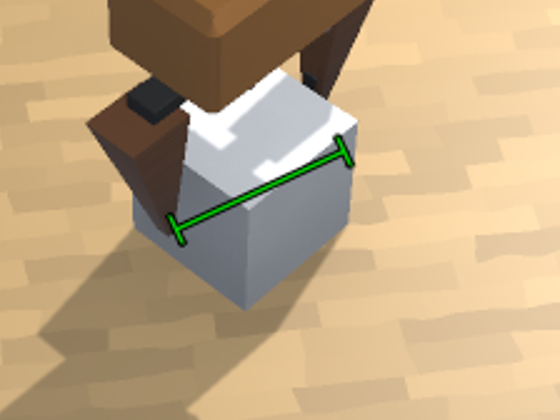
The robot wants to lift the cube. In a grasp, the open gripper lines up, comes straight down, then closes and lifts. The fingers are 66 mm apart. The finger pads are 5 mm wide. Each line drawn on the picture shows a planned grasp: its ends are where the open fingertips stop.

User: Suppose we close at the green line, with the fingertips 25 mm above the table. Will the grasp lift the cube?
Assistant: Yes
